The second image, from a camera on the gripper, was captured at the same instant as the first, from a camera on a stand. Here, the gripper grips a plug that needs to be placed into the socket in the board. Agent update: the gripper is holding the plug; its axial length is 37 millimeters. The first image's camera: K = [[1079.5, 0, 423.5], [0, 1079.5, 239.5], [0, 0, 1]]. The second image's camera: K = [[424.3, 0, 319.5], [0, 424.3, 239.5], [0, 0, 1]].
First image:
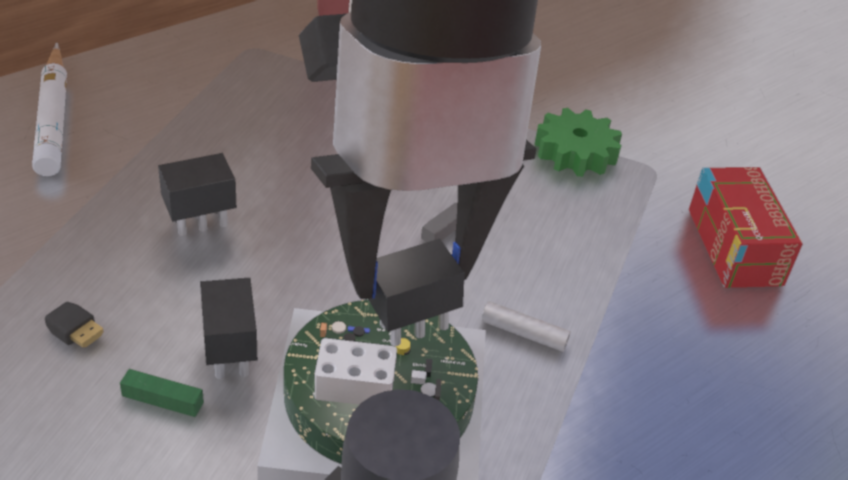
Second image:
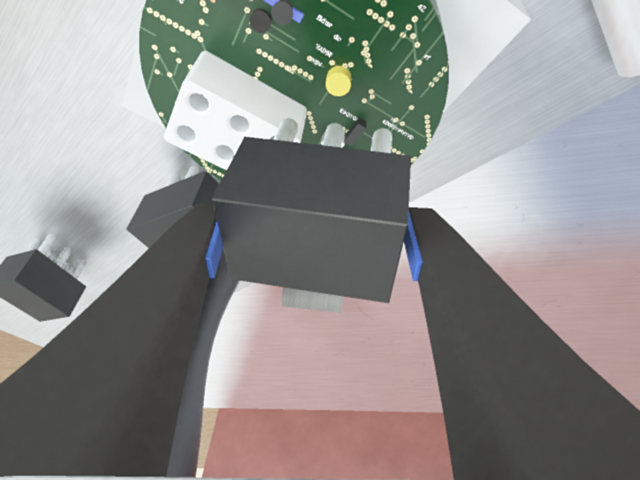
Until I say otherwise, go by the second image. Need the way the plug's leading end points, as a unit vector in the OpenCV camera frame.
[0.17, -0.72, 0.67]
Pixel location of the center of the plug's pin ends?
[334, 150]
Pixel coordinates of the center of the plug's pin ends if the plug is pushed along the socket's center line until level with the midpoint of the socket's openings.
[336, 134]
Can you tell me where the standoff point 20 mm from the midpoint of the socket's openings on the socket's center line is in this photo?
[213, 186]
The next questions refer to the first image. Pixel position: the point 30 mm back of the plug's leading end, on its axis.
[414, 279]
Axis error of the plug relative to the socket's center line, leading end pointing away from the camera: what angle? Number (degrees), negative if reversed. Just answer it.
0
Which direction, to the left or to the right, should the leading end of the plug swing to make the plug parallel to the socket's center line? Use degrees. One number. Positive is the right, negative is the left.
-5
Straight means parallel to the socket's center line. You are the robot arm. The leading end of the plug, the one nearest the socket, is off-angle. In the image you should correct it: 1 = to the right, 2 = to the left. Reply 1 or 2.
2
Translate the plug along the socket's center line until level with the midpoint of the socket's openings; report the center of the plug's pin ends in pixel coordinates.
[413, 336]
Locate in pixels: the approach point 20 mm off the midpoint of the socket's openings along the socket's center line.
[358, 330]
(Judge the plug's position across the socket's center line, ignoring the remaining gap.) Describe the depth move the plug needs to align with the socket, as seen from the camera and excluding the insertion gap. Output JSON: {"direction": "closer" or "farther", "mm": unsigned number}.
{"direction": "closer", "mm": 18}
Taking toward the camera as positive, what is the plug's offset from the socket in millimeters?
-18 mm
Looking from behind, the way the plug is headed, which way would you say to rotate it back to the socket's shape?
Clockwise.
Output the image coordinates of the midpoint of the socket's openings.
[356, 360]
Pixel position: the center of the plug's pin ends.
[414, 325]
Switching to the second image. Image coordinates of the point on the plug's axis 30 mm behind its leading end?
[314, 230]
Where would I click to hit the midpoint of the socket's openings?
[231, 140]
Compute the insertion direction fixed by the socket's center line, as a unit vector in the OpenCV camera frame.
[0.10, -0.75, 0.65]
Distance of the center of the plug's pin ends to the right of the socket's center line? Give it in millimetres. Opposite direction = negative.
28
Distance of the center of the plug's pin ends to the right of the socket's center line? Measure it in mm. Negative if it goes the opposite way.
28
